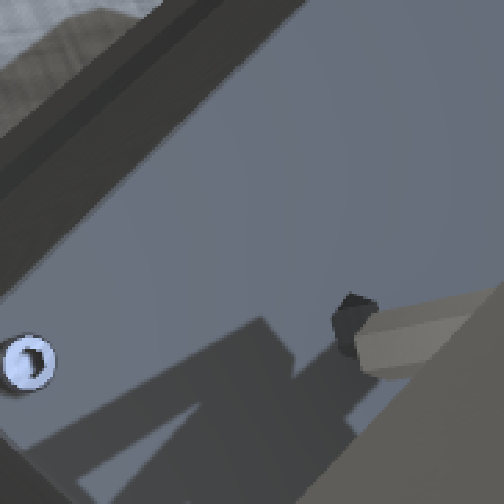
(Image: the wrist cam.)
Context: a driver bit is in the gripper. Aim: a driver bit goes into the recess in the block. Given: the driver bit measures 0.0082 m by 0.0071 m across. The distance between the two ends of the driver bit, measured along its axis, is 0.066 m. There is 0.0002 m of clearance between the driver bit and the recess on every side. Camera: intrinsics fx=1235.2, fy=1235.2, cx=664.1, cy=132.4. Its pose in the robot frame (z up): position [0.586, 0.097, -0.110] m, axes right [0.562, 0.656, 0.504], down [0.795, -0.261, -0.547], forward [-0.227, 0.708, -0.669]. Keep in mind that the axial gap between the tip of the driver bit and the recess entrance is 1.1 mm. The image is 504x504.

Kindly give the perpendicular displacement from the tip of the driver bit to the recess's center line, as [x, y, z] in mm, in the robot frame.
[-2.7, -0.7, 1.4]

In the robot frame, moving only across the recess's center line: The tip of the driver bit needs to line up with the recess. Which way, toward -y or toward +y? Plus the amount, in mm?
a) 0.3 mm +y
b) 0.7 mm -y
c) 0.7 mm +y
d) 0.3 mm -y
b

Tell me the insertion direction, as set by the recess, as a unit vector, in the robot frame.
[-0.40, -0.21, -0.89]

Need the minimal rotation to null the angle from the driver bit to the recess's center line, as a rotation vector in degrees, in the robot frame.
[0, 0, 0]

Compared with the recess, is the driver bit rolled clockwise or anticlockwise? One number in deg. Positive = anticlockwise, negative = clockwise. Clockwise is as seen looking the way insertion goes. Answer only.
-3

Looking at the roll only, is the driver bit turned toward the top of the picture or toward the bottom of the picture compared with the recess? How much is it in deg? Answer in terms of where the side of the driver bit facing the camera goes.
up, 3 degrees

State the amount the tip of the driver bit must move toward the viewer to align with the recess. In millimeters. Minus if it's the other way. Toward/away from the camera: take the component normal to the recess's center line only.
1.4

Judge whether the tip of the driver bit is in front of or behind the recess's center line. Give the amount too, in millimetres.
behind, 1.4 mm
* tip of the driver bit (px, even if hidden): x=377, y=347
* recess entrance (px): x=359, y=327
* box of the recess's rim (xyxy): [331, 293, 385, 362]
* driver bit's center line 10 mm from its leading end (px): x=438, y=336
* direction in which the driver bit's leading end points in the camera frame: [-0.81, 0.22, 0.54]
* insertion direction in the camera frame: [-0.81, 0.22, 0.54]
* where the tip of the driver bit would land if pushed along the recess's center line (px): x=371, y=349
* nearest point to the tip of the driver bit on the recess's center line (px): x=365, y=326
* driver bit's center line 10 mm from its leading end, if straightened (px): x=438, y=336
